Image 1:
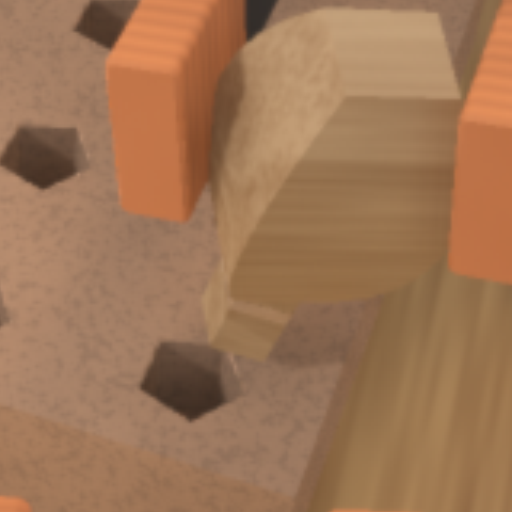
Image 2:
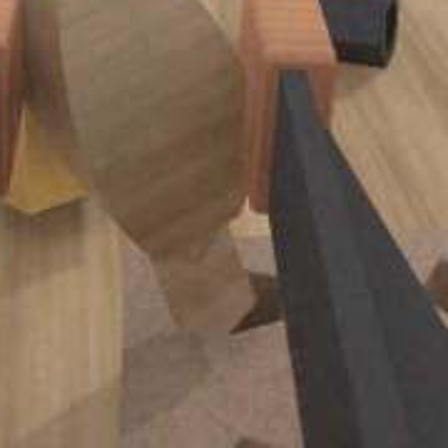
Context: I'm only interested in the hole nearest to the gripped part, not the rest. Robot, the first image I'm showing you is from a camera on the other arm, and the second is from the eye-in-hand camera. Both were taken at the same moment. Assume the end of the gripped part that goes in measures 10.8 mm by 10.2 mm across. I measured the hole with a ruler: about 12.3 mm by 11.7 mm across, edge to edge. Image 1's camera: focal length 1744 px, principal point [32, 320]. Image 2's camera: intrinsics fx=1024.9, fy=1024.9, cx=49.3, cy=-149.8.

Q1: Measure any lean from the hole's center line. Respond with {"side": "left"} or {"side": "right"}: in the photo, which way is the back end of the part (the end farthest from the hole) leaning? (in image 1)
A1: {"side": "right"}
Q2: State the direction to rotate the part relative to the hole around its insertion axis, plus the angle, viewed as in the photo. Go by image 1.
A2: clockwise, 28°
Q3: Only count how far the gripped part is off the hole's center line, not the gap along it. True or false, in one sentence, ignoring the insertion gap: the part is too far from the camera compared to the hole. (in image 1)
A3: True, it is too far from the camera.
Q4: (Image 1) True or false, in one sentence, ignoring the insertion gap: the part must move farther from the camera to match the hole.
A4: False, it must not move farther from the camera.
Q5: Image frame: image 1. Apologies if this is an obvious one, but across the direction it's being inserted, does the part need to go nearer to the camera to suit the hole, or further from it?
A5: nearer
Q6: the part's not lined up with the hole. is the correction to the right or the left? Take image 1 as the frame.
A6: to the left
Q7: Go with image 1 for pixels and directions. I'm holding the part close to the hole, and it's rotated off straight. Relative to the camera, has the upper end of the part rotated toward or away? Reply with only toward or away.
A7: toward
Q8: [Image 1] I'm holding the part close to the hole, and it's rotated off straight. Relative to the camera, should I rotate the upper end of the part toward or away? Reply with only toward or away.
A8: away
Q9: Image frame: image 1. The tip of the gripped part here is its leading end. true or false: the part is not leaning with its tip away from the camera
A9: false
